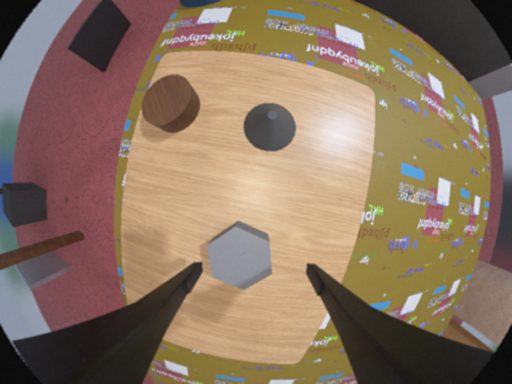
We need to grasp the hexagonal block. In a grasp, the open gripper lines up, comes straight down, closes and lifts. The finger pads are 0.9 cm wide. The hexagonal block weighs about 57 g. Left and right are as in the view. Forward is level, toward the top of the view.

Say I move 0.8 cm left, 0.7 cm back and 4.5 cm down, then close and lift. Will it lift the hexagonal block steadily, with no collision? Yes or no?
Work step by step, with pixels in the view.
Open fingertips: (208, 251) and (285, 253)
Their height above the table: 1.1 cm
Way in: clear.
The fingers overlap it by 1.3 cm from their tips.
Width at the pads: 5.5 cm
Once gripped, the pads press on it head-on.
Weight: about 57 g
Center of mass: (240, 255), 0.2 cm horizontally from the middle of where it's gripped
The pads can hold that.
Answer: Yes

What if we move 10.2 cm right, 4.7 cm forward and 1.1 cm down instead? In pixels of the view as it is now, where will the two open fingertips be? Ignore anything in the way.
(342, 199) and (407, 199)

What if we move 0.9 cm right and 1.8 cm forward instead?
(213, 244) and (320, 244)

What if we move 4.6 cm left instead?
(149, 259) and (240, 269)

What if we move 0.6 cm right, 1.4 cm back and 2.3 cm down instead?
(218, 269) and (304, 269)

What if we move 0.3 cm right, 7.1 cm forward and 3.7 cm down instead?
(215, 169) and (301, 170)

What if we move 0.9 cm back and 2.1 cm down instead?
(210, 265) and (298, 266)
